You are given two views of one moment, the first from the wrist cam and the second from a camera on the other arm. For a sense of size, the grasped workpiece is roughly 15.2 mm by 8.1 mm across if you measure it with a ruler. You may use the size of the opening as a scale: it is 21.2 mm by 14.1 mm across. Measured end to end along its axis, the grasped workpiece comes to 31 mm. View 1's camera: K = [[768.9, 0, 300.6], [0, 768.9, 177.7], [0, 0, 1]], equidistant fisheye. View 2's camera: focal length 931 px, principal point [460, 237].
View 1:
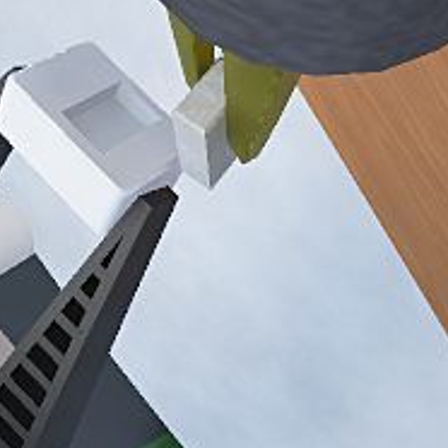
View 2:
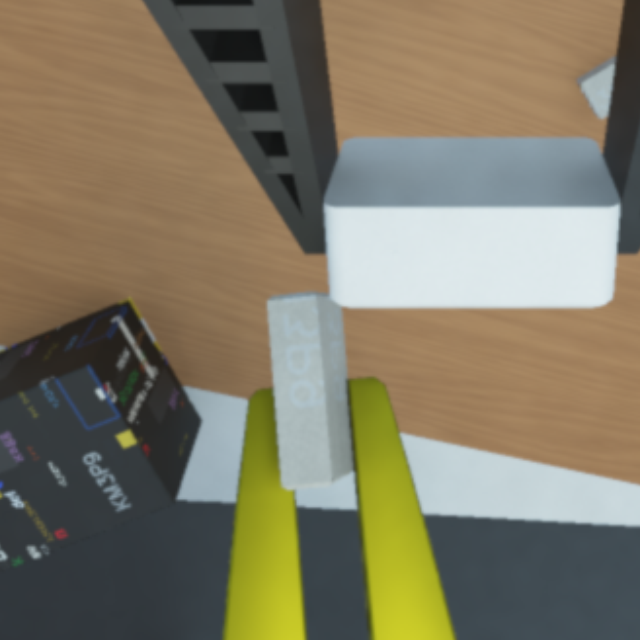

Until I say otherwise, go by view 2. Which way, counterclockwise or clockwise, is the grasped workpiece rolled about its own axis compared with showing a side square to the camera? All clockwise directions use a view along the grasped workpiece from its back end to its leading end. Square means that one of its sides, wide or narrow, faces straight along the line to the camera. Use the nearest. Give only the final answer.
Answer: Counterclockwise
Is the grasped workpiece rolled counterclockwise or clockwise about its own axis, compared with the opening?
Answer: Counterclockwise
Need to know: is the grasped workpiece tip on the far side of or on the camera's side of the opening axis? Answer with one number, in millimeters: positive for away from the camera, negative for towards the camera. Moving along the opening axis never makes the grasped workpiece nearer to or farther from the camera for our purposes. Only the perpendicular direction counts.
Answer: 7.9
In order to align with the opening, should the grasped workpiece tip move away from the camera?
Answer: No
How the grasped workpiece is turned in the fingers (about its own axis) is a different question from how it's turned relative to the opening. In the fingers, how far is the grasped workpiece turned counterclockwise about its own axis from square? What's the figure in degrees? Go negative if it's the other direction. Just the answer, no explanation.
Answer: 21
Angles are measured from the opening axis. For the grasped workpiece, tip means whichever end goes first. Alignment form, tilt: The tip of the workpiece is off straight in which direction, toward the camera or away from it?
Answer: The tip is off straight by 32° away from the camera.
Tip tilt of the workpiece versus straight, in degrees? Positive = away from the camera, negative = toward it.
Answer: +32°
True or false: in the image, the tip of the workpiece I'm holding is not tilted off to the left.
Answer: False
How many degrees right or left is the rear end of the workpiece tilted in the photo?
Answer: 3° right.
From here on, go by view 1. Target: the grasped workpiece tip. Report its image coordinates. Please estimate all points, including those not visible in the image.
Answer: [216, 156]
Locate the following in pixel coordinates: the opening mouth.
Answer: [112, 115]
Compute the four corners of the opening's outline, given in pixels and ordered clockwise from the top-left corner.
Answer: [60, 112], [121, 80], [160, 118], [101, 153]
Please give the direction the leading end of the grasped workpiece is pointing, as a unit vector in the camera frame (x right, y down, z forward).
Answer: [-0.07, 0.36, 0.93]
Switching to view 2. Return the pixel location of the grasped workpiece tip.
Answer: [305, 295]
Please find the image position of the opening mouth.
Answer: [456, 263]
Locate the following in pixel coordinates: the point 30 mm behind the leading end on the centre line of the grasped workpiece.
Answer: [320, 477]
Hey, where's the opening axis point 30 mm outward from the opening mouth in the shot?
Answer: [456, 419]
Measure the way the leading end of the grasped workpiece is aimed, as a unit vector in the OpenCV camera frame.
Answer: [-0.10, -0.99, 0.11]
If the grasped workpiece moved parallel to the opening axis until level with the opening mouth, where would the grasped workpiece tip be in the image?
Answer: [301, 248]
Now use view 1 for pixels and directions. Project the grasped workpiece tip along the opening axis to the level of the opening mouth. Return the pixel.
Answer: [201, 179]
